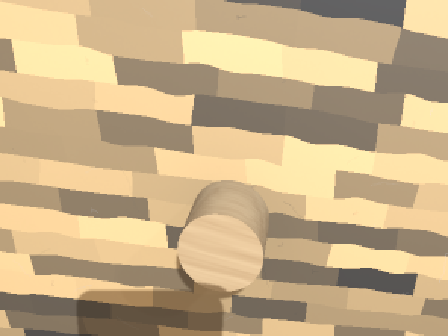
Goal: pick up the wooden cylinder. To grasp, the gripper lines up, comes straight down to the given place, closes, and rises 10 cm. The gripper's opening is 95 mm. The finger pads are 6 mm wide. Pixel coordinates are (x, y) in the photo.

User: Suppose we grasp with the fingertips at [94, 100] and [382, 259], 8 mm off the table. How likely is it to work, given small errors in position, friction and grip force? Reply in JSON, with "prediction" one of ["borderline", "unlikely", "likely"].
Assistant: {"prediction": "unlikely"}
